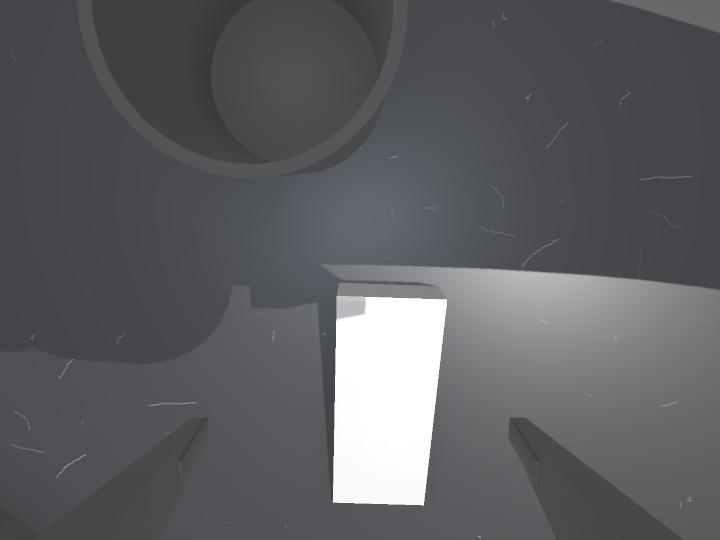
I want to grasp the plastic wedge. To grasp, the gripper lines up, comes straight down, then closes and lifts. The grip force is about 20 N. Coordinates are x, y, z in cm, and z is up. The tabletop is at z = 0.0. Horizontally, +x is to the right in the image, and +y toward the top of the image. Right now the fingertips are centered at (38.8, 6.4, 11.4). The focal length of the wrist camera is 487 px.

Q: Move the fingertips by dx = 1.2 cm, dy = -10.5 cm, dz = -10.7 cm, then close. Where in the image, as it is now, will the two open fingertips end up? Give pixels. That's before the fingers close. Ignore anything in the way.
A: (307, 506) and (456, 506)

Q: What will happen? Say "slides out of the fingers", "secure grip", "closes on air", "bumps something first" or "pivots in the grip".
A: closes on air
